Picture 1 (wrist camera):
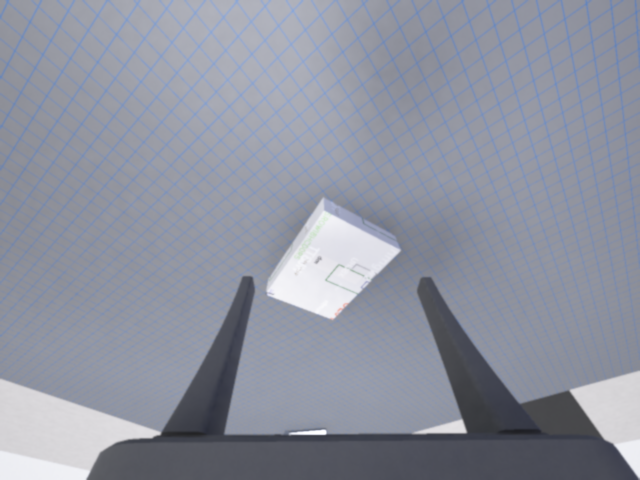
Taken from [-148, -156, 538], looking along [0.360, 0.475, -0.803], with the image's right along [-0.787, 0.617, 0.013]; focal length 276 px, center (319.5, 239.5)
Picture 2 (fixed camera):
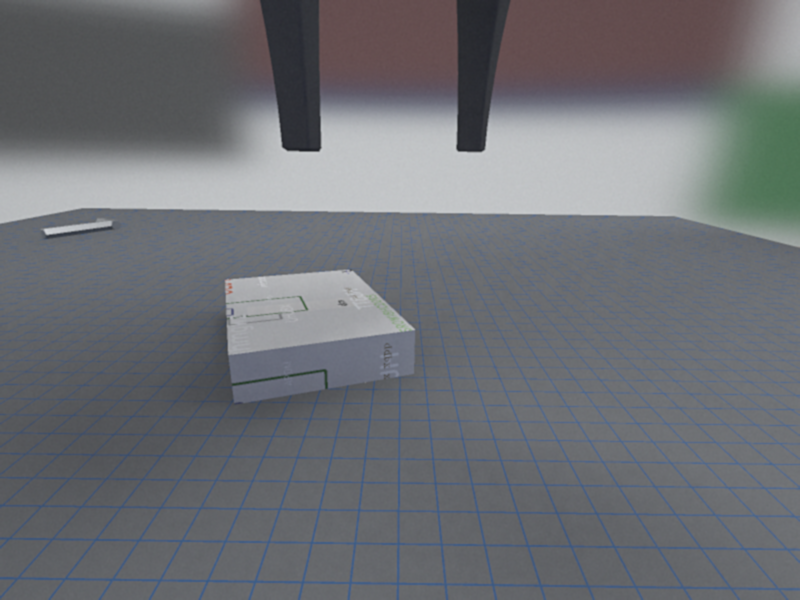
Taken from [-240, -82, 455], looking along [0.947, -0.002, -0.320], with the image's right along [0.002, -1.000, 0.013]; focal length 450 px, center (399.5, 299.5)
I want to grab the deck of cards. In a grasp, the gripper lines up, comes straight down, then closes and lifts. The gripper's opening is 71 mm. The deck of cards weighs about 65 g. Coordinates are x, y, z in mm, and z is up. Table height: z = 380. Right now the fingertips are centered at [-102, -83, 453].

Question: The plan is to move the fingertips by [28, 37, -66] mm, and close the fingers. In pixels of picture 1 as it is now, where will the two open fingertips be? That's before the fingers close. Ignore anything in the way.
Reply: [281, 263] and [379, 264]

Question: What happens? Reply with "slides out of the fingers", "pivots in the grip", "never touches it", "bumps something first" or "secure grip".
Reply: bumps something first

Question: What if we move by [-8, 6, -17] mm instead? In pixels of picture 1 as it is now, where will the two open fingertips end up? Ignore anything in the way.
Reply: [282, 257] and [429, 258]

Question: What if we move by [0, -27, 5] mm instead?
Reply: [197, 253] and [390, 254]

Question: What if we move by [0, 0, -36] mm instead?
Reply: [266, 234] and [398, 235]

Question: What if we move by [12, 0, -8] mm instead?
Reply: [239, 282] and [390, 283]

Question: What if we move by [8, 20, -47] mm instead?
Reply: [282, 252] and [398, 252]

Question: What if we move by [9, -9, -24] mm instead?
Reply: [236, 247] and [379, 248]

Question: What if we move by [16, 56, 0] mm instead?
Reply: [308, 353] and [437, 352]

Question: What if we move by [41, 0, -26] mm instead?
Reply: [211, 281] and [338, 282]
